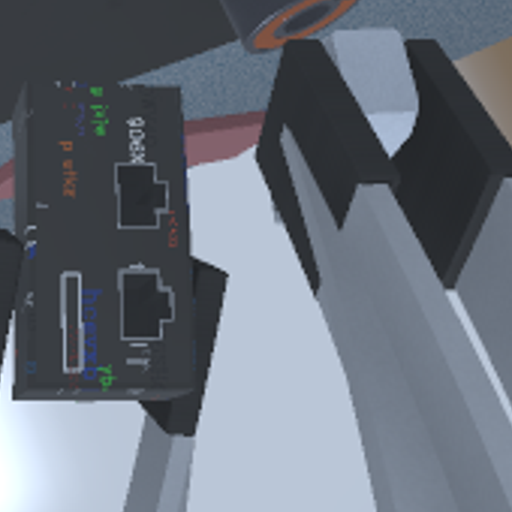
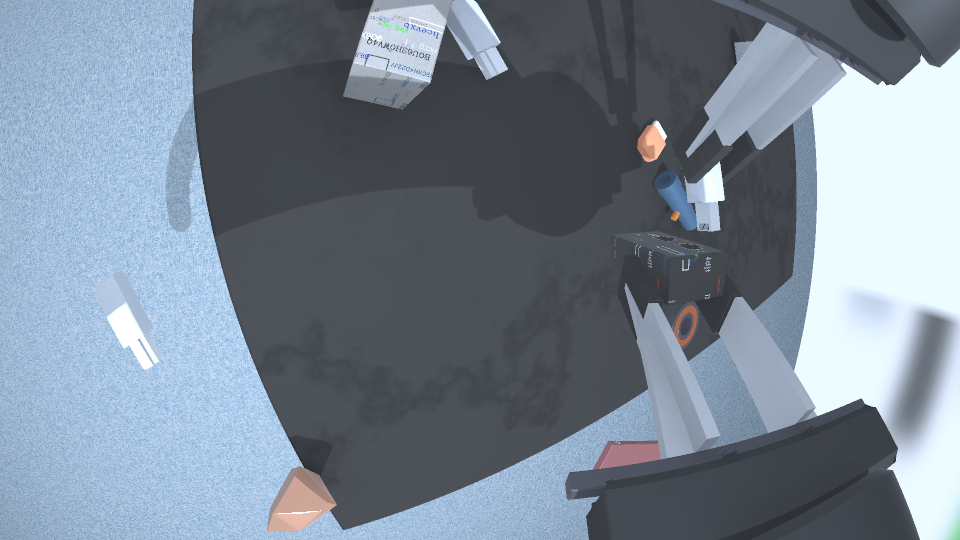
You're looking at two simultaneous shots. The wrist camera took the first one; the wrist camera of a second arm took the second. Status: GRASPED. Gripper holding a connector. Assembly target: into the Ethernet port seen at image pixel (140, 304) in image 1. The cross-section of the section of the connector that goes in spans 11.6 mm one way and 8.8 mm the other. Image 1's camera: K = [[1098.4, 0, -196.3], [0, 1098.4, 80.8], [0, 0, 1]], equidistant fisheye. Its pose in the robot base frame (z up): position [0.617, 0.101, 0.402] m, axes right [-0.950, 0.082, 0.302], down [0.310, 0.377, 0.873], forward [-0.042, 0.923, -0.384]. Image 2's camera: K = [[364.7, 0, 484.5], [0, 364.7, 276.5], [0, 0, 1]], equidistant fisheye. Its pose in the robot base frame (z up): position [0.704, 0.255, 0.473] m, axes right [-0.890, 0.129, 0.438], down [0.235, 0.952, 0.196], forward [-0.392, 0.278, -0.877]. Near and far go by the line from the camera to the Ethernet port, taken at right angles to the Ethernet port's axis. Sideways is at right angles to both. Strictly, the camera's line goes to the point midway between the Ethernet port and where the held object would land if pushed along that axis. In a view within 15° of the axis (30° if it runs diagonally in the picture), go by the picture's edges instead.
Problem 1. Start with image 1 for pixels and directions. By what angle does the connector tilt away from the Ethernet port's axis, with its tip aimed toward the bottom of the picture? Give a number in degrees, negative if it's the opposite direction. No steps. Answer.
6
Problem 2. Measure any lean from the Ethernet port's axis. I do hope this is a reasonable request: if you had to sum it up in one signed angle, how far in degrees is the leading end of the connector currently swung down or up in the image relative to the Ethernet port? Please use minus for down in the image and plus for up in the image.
-6°
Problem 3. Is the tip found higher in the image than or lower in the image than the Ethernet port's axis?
higher
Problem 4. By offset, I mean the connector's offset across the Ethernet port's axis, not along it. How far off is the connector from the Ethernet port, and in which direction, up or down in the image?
18.6 mm up
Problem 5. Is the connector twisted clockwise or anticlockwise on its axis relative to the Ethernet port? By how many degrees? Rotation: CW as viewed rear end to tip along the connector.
anticlockwise, 3°
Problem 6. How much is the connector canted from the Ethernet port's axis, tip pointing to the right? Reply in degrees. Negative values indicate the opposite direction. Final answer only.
3
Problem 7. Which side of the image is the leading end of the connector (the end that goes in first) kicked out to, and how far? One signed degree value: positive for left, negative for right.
-3°
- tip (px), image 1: (286, 195)
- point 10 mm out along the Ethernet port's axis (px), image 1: (155, 293)
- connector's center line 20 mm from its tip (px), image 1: (319, 149)
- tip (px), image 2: (708, 230)
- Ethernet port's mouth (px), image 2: (688, 246)
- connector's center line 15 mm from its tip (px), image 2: (706, 201)
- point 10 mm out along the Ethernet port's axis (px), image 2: (689, 224)
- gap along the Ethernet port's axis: 2.6 mm
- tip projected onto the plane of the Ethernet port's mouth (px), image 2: (708, 235)
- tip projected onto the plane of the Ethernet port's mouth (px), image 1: (281, 199)
